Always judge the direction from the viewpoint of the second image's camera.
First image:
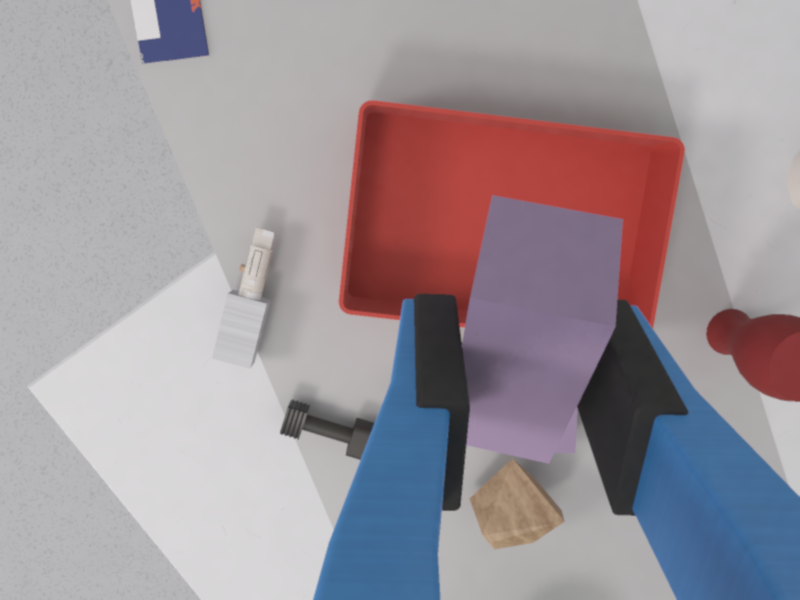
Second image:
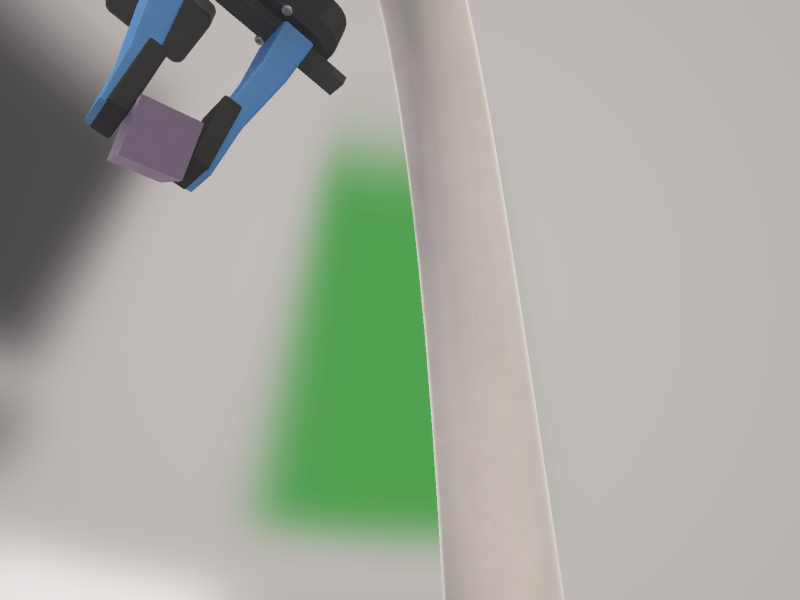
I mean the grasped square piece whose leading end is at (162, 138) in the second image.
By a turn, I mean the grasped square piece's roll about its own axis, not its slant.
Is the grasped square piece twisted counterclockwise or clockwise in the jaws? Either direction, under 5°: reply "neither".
counterclockwise
